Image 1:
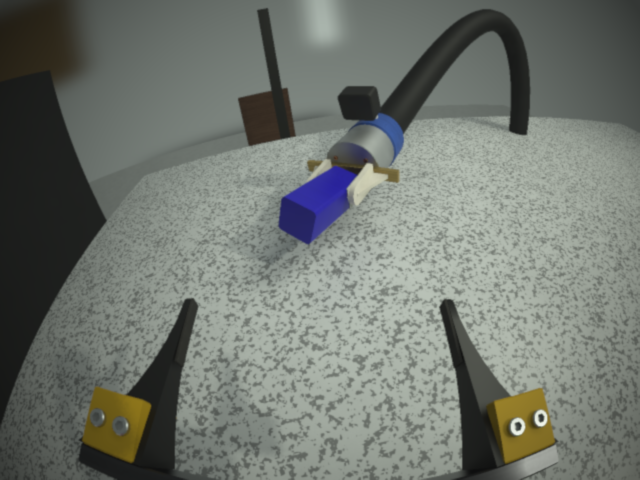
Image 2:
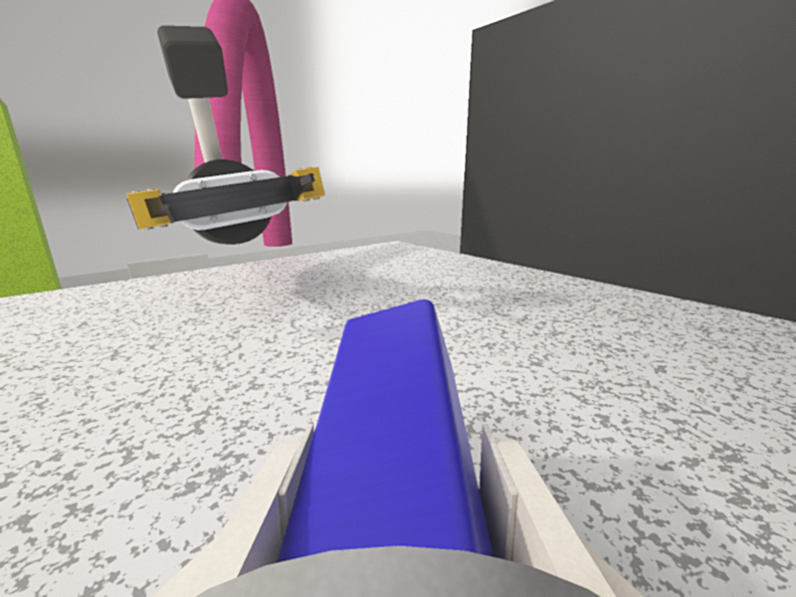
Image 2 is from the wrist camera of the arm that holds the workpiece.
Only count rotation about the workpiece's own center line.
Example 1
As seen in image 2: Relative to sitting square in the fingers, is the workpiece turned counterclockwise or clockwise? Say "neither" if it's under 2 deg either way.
counterclockwise
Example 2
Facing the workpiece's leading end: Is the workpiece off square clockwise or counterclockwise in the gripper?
clockwise
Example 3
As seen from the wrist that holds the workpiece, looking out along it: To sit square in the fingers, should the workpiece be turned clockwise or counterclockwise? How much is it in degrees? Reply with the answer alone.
clockwise, 17.2 deg
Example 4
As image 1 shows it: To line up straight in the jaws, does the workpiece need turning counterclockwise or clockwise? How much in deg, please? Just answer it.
counterclockwise, 17.2 deg
